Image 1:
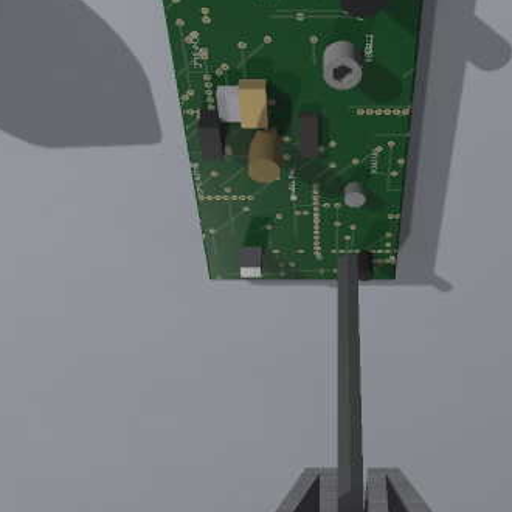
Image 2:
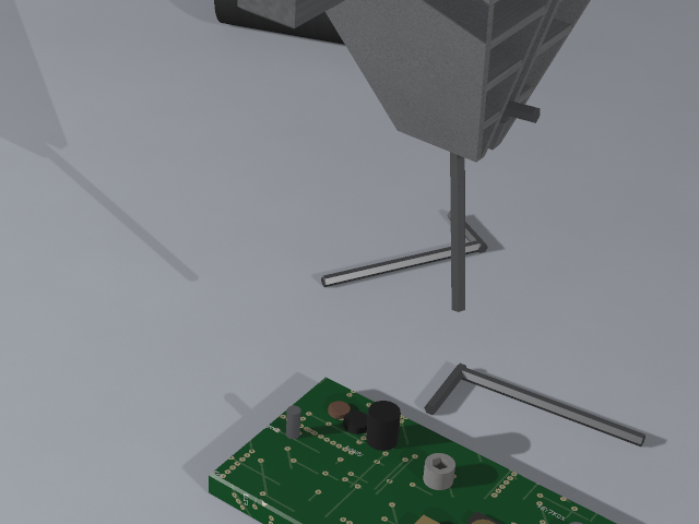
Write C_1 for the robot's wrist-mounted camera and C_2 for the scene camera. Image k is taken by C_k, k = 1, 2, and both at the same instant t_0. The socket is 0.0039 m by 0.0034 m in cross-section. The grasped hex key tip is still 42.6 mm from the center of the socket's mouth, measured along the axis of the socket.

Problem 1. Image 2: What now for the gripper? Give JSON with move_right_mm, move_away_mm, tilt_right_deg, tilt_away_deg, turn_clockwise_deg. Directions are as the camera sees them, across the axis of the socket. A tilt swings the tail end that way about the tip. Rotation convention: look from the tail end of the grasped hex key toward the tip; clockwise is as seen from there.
{"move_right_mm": 0.0, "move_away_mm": -0.1, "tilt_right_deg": 6, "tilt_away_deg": -2, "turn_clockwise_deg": 0}
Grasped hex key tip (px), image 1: [347, 261]
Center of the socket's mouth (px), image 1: [342, 73]
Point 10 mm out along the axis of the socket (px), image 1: [343, 111]
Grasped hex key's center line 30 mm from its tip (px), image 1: [349, 446]
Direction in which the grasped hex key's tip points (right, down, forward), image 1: [0.01, -0.67, 0.74]
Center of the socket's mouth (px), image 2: [440, 463]
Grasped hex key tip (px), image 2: [458, 308]
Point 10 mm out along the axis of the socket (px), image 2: [444, 429]
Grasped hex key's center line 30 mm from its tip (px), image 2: [457, 179]
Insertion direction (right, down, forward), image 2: [-0.05, 0.82, 0.58]
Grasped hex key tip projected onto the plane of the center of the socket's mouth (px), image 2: [440, 463]
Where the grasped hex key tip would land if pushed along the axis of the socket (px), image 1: [343, 73]
